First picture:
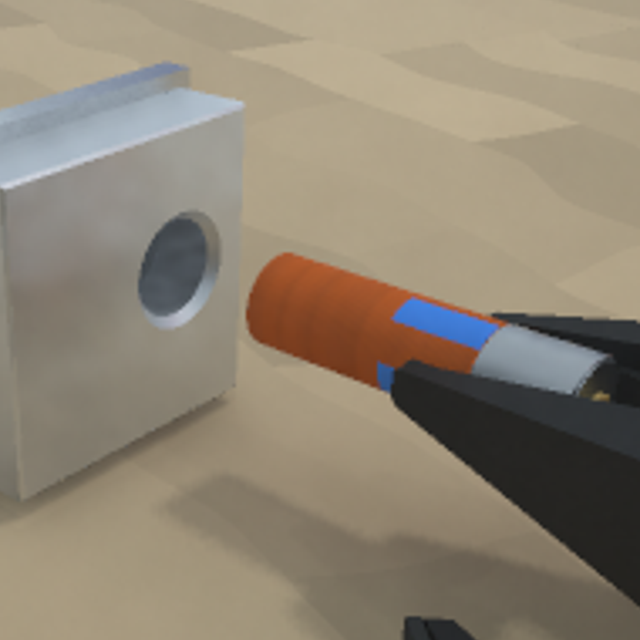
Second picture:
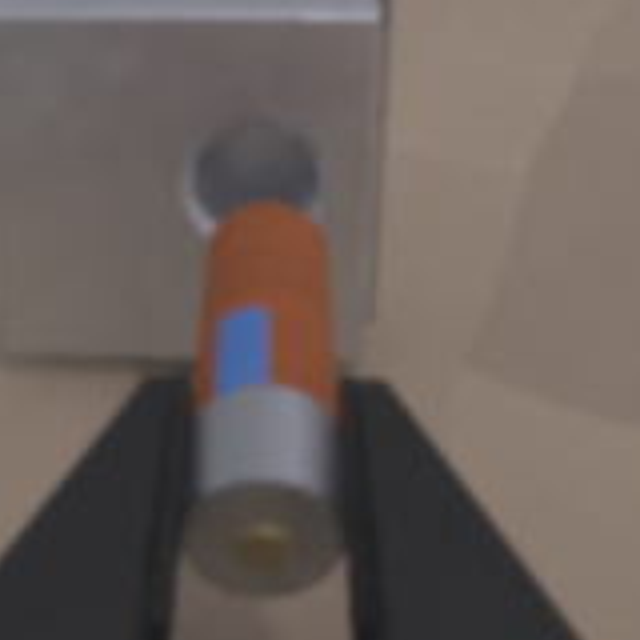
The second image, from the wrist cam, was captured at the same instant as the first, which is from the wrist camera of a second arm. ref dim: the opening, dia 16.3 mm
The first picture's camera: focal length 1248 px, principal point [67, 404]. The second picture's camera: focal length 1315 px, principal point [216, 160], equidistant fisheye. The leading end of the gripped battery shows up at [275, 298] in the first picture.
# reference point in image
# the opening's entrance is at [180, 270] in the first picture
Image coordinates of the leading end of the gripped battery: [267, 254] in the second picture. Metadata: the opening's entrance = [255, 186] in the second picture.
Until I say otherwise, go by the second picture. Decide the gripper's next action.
Shift the gripped battery 1.7 mm left. Then push it straight in.
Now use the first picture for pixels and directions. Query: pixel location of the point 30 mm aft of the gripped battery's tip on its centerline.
[450, 360]
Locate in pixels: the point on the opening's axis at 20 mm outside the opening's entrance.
[280, 306]
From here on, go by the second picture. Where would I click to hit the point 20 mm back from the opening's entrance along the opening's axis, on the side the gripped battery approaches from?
[252, 264]
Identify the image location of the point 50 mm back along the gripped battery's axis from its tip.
[263, 543]
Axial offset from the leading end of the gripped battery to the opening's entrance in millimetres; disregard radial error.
17.6 mm
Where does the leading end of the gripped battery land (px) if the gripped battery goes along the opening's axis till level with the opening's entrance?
[268, 186]
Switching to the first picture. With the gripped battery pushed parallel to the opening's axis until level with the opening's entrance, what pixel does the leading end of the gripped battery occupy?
[188, 267]
